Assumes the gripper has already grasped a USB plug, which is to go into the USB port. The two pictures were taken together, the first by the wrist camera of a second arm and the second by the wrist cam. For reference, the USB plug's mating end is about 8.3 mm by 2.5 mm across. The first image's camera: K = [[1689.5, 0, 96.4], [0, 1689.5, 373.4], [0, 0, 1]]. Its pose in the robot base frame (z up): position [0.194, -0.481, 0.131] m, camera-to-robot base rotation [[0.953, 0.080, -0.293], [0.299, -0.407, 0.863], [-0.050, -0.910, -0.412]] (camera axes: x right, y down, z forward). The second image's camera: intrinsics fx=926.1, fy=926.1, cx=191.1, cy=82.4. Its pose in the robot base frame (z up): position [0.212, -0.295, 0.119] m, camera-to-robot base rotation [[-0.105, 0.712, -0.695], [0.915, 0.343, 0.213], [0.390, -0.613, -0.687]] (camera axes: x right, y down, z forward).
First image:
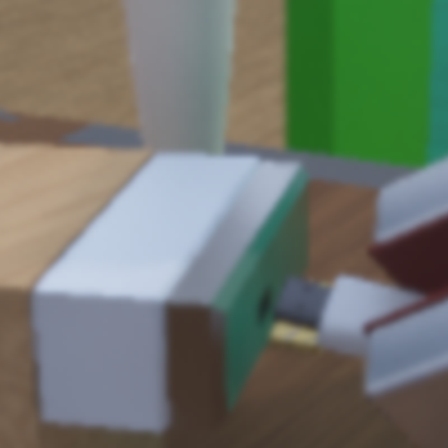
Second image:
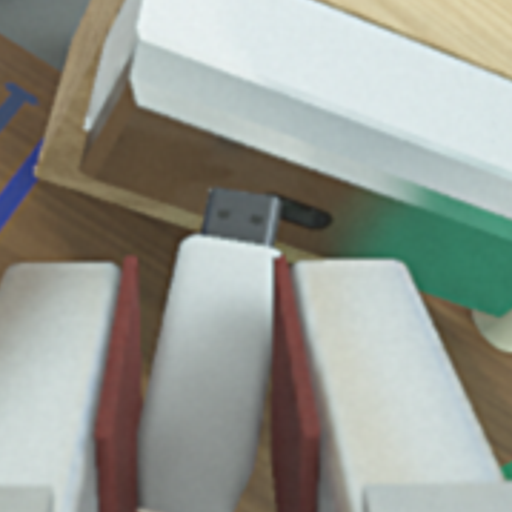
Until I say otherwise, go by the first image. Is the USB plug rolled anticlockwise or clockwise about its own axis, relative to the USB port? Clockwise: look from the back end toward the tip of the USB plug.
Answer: anticlockwise
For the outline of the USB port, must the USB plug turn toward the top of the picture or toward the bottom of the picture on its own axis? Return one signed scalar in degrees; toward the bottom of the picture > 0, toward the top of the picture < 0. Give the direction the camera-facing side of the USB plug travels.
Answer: -24.5
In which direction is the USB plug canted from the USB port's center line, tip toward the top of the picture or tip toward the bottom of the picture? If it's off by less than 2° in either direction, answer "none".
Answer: up
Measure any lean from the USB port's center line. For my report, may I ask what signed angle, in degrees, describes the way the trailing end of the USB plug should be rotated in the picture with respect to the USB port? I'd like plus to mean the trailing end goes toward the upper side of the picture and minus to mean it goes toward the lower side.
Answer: +10.2°
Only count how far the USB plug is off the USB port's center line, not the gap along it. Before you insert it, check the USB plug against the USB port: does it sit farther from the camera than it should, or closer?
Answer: Closer
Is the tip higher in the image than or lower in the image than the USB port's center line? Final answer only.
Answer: higher
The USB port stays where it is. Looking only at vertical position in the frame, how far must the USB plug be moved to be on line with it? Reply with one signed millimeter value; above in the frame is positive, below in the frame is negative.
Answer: -1.2 mm
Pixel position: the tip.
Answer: [280, 298]
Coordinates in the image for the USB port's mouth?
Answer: [264, 305]
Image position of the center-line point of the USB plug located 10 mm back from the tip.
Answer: [349, 315]
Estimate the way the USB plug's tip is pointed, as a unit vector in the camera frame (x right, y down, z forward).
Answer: [-0.94, -0.25, 0.24]
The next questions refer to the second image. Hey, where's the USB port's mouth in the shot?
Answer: [293, 211]
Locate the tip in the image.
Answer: [245, 196]
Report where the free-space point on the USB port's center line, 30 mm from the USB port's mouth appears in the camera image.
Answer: [285, 456]
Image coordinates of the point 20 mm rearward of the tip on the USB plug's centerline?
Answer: [211, 368]
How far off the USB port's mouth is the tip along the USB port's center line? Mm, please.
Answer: 4.2 mm
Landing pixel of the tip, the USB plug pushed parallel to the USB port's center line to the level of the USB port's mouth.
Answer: [247, 167]
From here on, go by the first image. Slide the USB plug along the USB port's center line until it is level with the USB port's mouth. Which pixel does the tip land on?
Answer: [251, 296]
